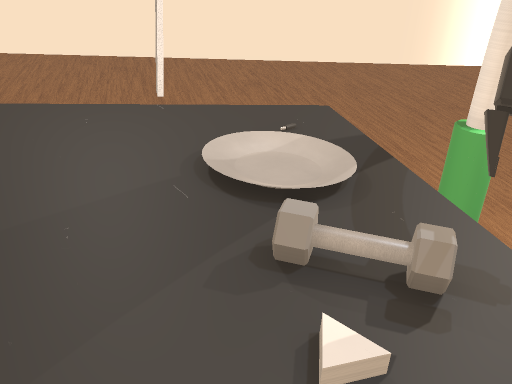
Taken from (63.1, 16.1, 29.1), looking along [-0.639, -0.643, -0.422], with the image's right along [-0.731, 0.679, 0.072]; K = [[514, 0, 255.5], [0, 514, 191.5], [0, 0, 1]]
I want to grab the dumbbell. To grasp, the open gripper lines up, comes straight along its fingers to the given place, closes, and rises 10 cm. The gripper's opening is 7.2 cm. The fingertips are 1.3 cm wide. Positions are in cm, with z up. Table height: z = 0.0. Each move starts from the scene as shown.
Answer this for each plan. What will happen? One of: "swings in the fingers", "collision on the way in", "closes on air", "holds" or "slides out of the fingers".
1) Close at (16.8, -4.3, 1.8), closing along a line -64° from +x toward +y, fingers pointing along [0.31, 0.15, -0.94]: slides out of the fingers
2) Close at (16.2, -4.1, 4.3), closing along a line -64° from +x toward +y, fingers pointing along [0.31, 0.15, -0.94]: closes on air
